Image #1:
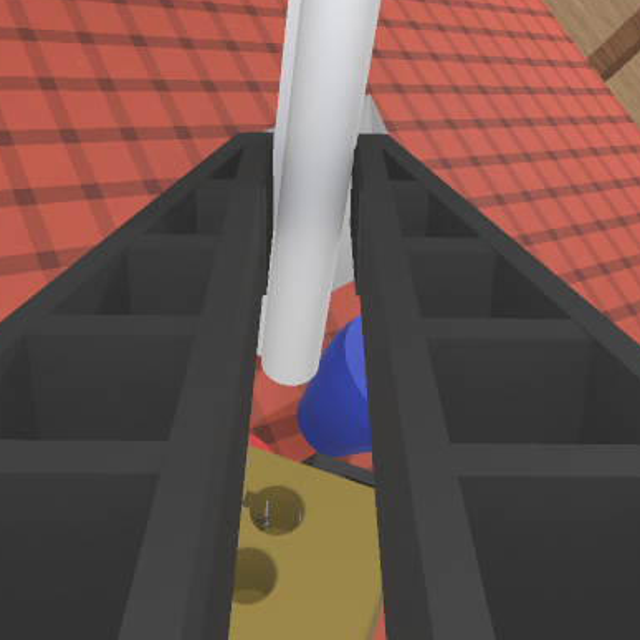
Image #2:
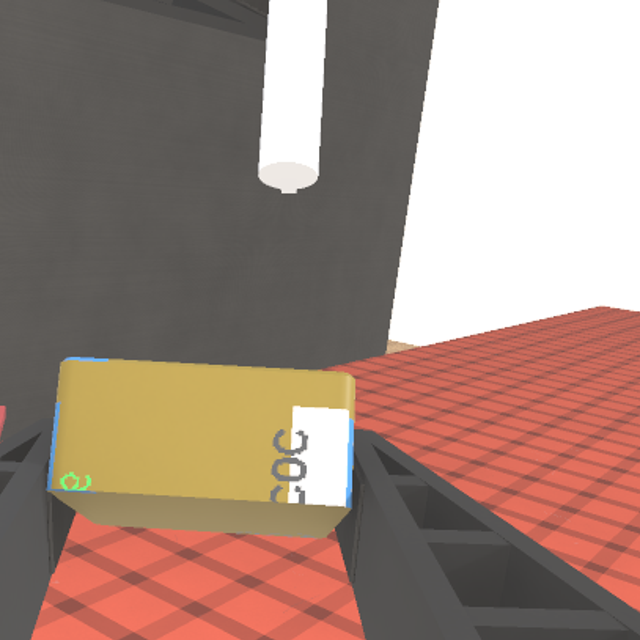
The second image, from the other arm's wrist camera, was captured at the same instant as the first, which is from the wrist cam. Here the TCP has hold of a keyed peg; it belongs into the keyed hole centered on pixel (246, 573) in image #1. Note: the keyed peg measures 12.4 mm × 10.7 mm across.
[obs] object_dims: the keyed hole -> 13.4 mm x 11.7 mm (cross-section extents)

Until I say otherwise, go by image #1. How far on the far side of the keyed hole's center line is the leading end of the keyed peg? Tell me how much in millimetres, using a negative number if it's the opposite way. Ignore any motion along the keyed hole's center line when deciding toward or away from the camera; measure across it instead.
16
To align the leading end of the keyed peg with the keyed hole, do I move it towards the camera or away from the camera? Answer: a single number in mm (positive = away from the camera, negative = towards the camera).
-16
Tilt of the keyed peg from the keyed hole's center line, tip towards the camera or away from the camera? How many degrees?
away, 1°
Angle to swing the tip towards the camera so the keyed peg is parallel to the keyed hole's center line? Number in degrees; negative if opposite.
1
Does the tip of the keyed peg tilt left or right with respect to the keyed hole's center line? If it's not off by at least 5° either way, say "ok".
ok
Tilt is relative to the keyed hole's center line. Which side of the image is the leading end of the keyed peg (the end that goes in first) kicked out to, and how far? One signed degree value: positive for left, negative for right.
4°
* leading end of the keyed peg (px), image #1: (289, 362)
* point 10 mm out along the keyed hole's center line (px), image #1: (246, 545)
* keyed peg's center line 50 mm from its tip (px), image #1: (320, 144)
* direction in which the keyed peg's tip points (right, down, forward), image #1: [-0.11, 0.79, 0.60]
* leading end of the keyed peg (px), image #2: (288, 176)
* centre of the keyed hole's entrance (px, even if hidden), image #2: (171, 407)
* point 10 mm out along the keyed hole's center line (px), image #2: (175, 351)
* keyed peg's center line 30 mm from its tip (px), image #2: (297, 22)
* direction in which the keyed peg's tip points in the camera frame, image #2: [-0.06, 0.99, -0.13]
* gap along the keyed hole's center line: 44 mm
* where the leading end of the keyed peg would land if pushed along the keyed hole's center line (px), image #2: (275, 412)
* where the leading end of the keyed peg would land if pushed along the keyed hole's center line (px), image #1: (284, 501)
